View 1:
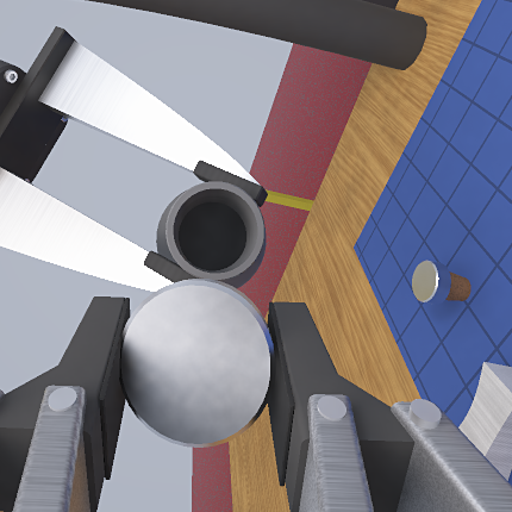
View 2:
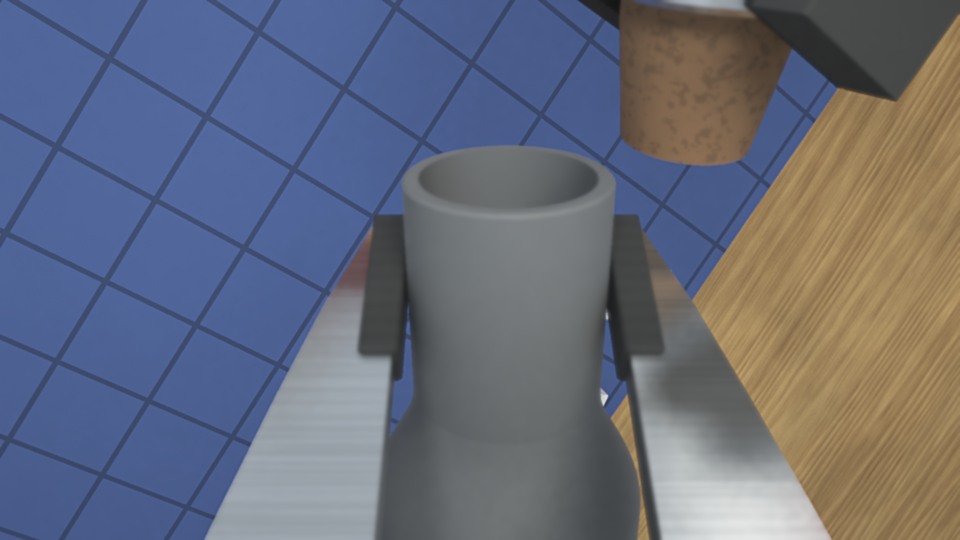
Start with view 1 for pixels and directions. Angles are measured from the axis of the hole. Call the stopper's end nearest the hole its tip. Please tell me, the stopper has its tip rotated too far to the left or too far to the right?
Too far to the right.
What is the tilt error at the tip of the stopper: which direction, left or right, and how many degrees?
Right, 6°
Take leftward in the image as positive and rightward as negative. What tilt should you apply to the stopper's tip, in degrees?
6°
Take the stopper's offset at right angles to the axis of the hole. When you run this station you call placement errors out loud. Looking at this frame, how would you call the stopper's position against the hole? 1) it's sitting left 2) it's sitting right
1
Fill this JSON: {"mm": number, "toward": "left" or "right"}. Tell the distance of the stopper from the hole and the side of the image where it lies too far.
{"mm": 1.8, "toward": "left"}
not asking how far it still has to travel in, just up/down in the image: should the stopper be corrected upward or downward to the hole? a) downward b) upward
b
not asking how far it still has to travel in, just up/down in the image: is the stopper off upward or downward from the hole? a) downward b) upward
a
